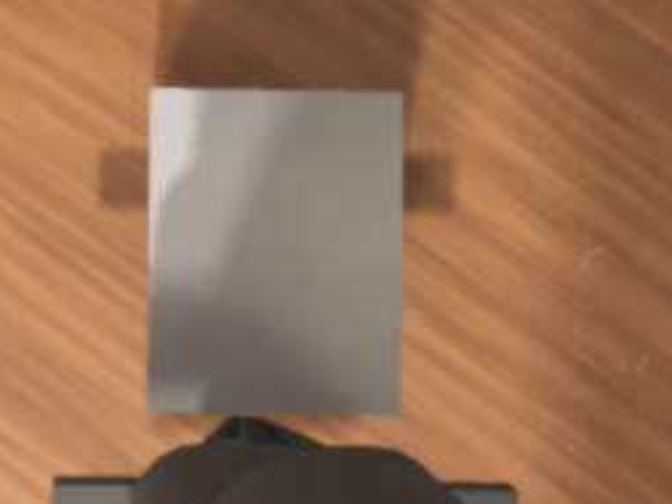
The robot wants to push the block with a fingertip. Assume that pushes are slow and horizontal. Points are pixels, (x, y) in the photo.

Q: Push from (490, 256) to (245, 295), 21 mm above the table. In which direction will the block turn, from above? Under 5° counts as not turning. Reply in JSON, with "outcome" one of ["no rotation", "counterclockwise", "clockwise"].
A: {"outcome": "clockwise"}
